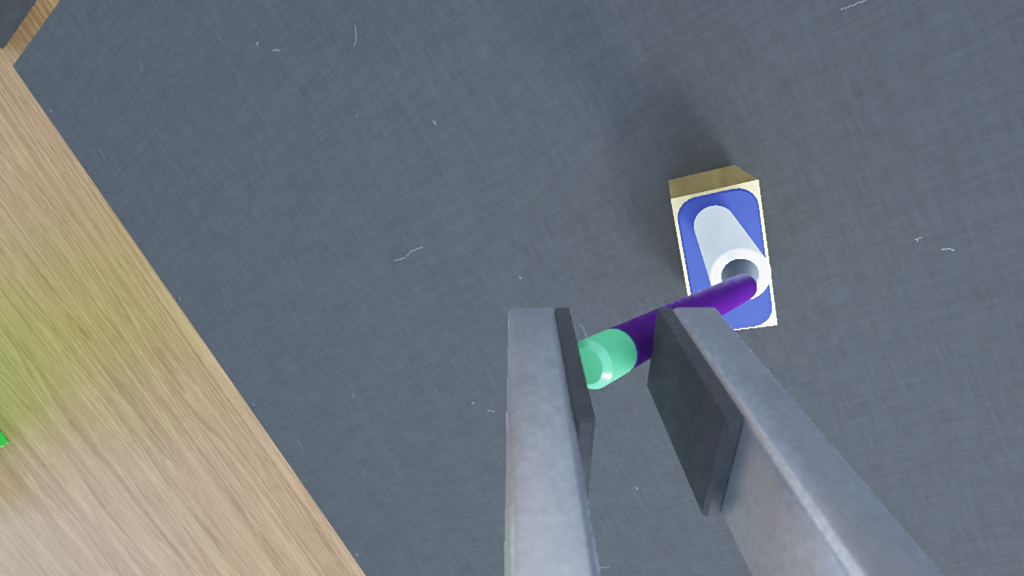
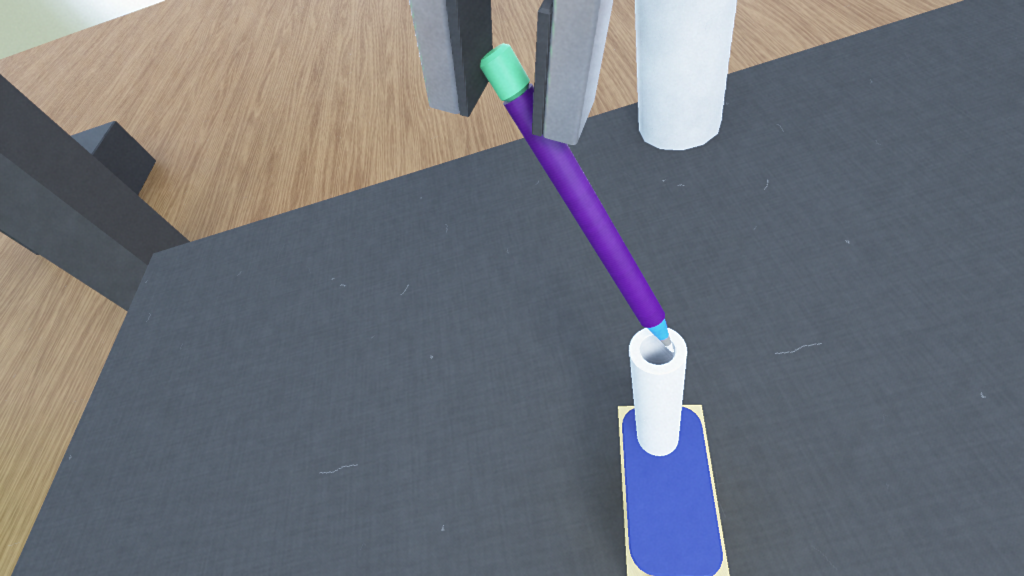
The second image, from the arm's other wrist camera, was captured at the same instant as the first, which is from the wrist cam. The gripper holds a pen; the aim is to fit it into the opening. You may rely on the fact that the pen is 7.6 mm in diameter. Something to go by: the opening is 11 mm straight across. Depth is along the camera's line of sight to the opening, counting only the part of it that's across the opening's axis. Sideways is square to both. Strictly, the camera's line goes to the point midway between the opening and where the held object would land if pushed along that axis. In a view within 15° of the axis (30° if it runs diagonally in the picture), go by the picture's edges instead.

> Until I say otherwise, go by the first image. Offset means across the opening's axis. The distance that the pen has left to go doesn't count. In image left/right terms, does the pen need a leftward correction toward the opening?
Yes
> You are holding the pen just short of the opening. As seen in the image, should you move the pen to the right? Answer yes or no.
No
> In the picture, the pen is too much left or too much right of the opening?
Too much right
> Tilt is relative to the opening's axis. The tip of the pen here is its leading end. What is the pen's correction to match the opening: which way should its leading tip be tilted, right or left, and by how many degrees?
Left, 16 degrees
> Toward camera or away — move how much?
3.1 mm toward the camera.
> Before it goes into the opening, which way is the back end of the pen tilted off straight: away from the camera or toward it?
The back end is tilted 20° toward the camera.
